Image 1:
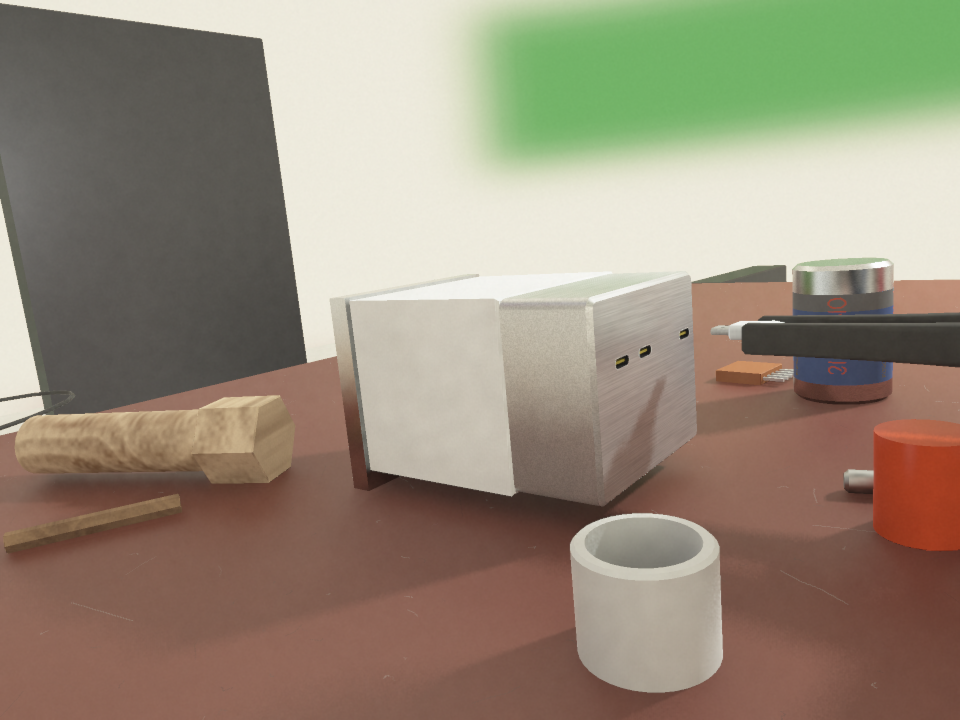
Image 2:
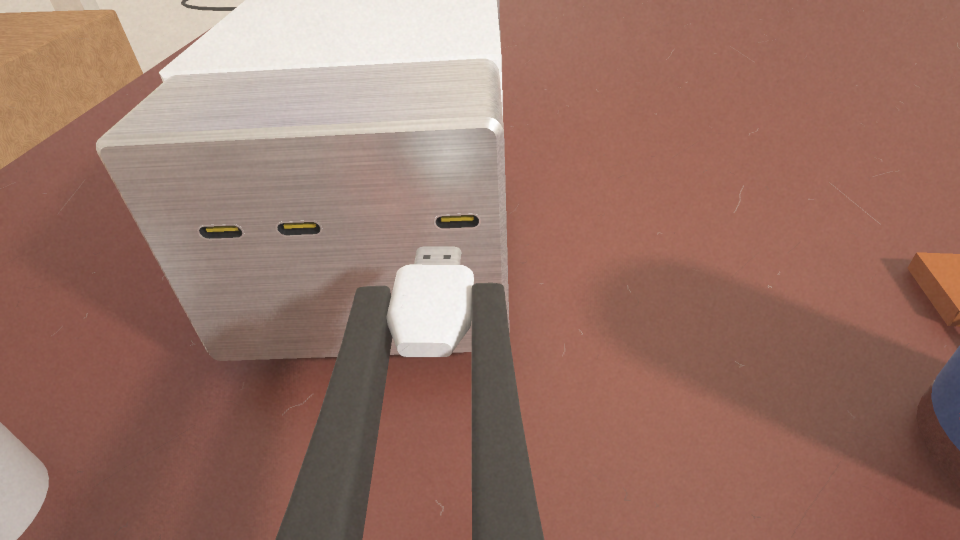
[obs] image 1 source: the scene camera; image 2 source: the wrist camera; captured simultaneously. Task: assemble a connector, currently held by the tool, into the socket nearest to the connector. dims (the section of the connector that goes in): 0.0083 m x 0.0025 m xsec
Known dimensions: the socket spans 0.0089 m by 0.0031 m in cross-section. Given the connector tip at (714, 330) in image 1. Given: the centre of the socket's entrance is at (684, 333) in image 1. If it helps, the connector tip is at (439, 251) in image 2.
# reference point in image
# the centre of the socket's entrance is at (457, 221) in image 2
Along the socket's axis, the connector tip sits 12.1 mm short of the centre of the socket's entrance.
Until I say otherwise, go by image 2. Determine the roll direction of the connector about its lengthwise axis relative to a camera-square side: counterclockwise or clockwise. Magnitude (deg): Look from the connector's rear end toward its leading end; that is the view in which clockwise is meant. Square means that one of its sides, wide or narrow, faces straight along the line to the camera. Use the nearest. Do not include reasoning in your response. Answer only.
Counterclockwise, 10.7°
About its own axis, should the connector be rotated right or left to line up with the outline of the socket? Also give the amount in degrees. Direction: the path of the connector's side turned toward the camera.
Left, 1.6°
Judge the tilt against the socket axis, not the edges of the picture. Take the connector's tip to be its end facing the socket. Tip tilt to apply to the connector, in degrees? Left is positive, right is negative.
+1.9°
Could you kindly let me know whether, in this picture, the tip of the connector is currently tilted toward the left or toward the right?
The tip is tilted toward the right.
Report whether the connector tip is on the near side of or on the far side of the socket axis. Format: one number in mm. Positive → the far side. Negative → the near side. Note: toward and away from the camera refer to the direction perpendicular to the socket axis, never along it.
-2
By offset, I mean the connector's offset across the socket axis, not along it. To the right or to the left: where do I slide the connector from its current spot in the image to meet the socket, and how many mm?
To the right, 3 mm
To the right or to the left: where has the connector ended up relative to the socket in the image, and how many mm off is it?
To the left, 3 mm
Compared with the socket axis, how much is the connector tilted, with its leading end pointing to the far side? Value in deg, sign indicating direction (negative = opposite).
0.6
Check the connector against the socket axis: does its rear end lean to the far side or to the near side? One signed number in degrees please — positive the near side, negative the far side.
0.6
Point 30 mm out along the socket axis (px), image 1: (771, 335)
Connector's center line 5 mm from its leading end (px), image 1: (729, 330)
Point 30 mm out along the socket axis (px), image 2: (451, 327)
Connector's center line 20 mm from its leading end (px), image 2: (427, 328)
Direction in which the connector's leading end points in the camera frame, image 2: [0.03, -0.63, 0.77]
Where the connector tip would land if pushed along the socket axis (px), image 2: (442, 214)
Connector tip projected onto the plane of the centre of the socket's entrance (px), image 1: (680, 329)
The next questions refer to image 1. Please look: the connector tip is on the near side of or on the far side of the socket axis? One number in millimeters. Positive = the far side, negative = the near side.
-3
